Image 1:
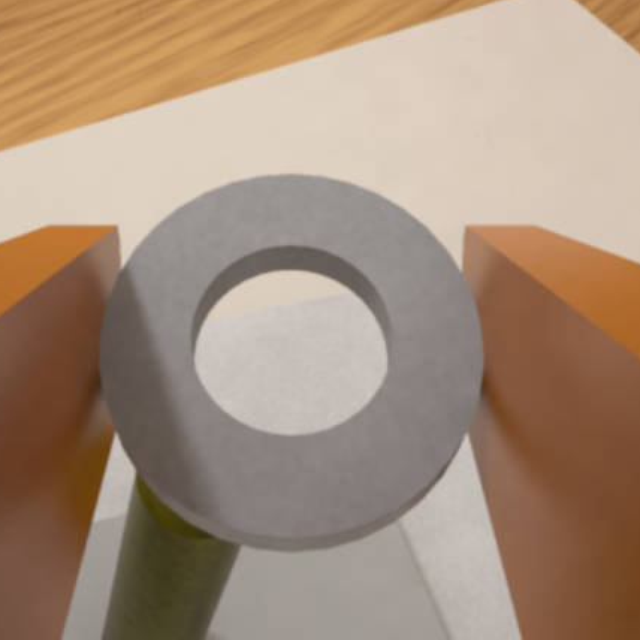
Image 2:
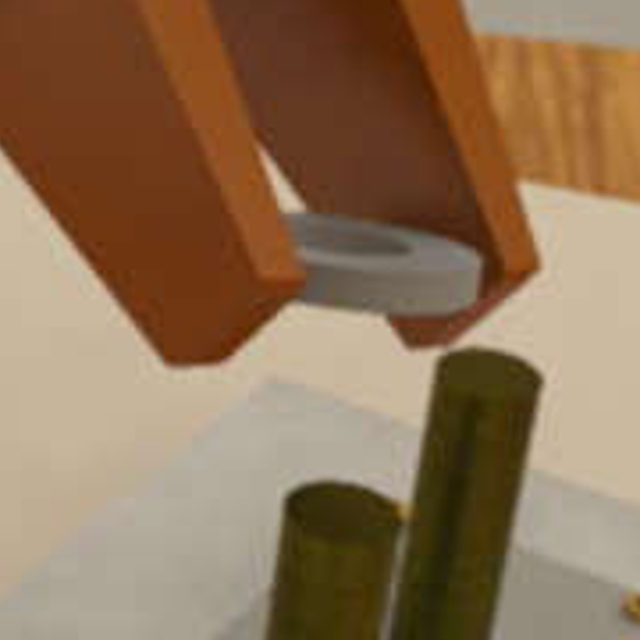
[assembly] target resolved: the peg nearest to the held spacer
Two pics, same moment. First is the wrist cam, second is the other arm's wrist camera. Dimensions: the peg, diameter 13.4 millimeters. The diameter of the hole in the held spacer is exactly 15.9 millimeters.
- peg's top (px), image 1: [200, 474]
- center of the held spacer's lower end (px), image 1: [291, 356]
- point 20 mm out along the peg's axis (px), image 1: [231, 370]
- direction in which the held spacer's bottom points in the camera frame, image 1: [-0.01, 0.61, 0.79]
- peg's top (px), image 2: [343, 512]
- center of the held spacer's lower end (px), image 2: [329, 280]
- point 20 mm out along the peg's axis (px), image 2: [368, 357]
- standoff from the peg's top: 28.7 mm
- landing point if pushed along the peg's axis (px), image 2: [296, 505]
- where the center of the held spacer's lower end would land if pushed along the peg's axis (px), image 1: [234, 511]
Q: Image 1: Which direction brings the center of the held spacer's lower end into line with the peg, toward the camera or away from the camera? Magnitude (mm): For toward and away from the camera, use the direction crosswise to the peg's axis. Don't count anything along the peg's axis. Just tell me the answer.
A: 2.6 mm away
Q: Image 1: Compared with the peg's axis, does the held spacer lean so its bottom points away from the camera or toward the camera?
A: away
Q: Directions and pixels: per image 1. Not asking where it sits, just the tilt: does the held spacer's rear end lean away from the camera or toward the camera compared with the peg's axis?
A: toward
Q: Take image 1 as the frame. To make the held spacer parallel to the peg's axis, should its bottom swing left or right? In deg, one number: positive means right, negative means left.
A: -8
